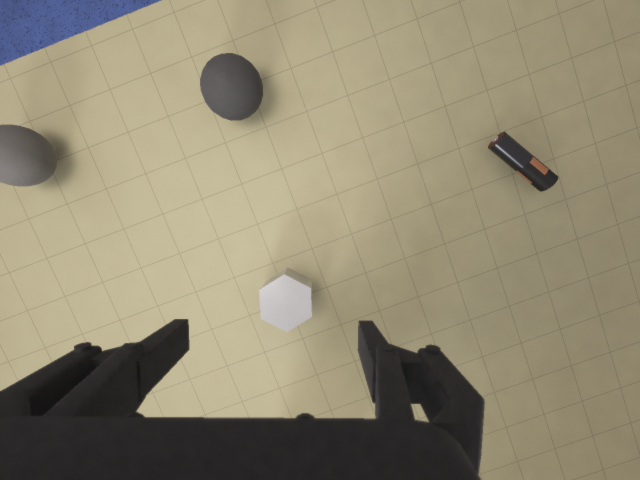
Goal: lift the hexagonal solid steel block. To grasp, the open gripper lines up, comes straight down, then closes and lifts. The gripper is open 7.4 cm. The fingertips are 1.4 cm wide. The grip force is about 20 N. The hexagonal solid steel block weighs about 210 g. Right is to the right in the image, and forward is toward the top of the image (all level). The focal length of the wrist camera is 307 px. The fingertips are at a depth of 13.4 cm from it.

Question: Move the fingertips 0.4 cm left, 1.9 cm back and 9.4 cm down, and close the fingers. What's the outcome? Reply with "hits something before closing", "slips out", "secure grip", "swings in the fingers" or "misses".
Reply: secure grip

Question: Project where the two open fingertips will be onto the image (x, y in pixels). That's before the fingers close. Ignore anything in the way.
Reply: (237, 308) and (336, 309)

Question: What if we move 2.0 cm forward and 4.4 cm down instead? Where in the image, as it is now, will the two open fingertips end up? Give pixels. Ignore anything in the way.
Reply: (219, 269) and (348, 270)

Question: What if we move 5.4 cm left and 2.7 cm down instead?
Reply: (106, 314) and (247, 315)

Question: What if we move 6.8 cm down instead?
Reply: (232, 292) and (344, 293)

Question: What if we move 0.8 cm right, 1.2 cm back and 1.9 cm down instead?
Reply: (222, 342) and (369, 343)

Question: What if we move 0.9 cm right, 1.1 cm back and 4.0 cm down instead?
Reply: (235, 324) and (364, 325)

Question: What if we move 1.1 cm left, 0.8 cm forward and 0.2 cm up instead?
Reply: (162, 318) and (334, 320)

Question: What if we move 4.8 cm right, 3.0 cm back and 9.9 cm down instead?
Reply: (307, 320) and (403, 320)
